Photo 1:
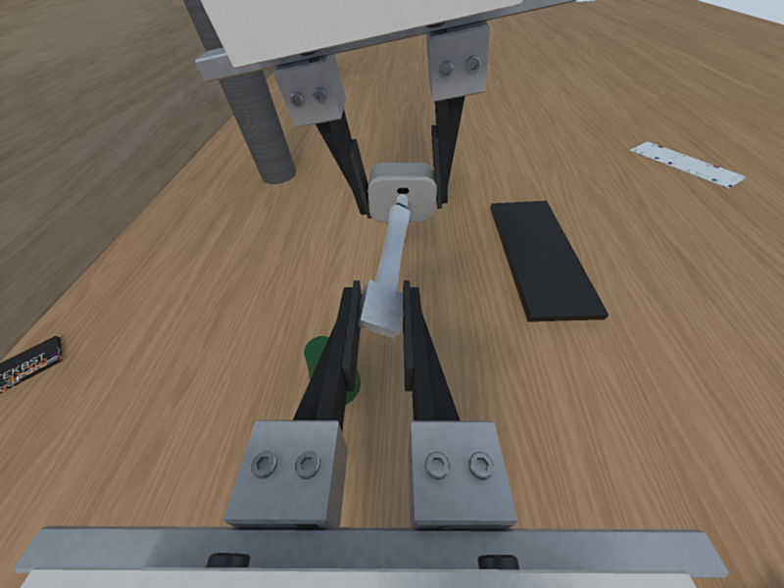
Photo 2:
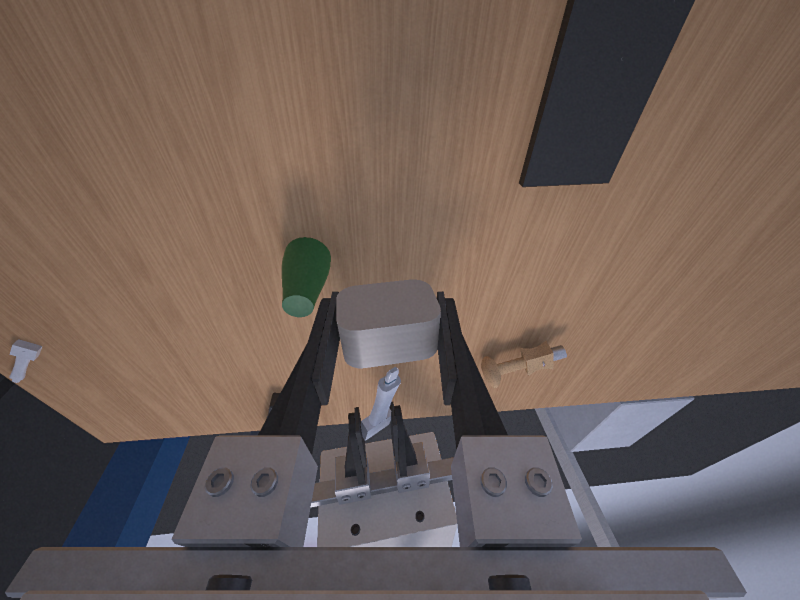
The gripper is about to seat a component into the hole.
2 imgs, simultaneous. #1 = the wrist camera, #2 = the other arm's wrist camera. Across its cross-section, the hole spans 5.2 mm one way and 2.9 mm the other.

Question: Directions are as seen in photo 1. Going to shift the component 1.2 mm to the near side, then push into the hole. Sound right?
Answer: Not yet. That move goes the wrong way. Tilt the component's rear end 10° right and 14° to the near side, pivoting on its leading end. Roll it 28° counterclockwise, as seen from its rear end. Shift the component 1.2 mm to the far side. Then guide it straight in.
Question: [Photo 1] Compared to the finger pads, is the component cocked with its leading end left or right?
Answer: right
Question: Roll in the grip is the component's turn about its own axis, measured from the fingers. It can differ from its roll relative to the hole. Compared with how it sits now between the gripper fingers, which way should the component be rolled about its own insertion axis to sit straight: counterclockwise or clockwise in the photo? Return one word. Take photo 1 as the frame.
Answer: counterclockwise
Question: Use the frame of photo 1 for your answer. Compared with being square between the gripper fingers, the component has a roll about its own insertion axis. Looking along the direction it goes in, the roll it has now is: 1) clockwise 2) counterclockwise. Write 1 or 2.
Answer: 1
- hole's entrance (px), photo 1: (403, 191)
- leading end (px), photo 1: (403, 195)
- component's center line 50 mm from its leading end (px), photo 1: (382, 302)
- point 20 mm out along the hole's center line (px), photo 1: (404, 215)
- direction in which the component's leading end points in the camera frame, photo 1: [0.15, -0.86, 0.49]
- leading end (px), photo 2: (393, 370)
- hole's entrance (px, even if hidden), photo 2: (392, 352)
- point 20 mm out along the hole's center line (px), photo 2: (394, 392)
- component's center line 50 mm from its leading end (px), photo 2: (376, 421)
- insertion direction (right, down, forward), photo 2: [-0.02, -0.80, -0.60]
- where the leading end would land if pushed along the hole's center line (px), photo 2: (392, 355)
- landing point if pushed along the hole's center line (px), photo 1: (403, 188)
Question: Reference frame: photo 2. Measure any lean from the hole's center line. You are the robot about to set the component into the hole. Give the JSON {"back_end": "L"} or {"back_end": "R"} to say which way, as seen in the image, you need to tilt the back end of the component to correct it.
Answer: {"back_end": "R"}
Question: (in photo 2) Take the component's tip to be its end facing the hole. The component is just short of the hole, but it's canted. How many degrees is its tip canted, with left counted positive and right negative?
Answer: -10°
